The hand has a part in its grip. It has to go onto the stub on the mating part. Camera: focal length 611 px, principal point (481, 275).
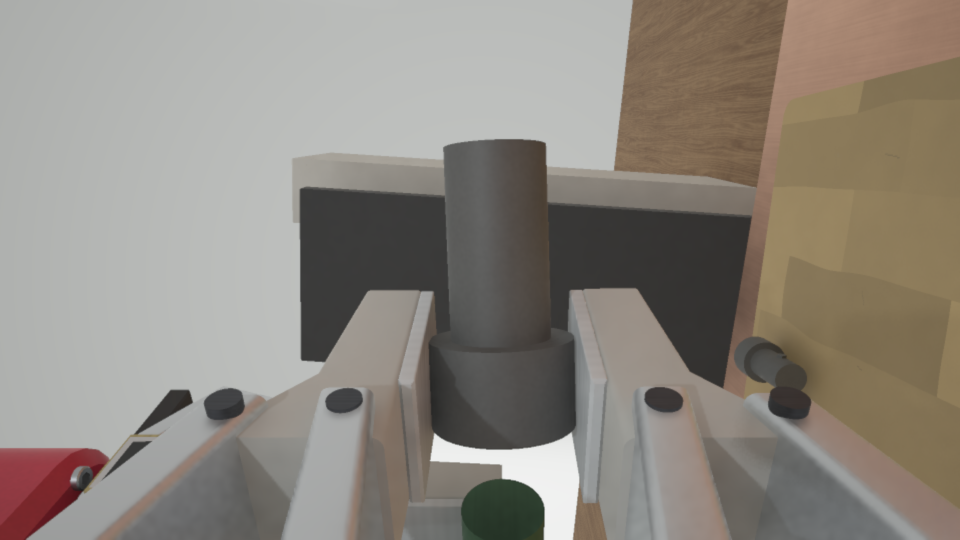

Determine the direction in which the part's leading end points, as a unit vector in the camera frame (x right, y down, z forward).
[0.04, 1.00, 0.08]
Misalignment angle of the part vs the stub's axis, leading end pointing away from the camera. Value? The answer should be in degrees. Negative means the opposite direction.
-20
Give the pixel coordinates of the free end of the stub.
(503, 508)
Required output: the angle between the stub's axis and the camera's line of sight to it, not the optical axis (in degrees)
44 deg
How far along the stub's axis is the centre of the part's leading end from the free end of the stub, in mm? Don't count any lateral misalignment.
14 mm
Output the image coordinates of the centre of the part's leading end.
(503, 424)
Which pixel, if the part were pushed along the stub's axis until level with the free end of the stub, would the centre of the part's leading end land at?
(504, 488)
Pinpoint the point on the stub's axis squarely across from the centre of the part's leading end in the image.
(502, 443)
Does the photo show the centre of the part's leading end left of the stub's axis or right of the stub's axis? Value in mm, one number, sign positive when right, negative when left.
0
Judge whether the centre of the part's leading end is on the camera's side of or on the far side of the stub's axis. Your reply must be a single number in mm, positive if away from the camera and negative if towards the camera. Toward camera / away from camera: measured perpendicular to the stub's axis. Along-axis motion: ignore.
5
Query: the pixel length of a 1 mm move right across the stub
5.8
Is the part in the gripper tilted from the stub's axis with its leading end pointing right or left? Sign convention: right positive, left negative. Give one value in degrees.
1
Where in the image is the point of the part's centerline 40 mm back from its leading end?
(495, 187)
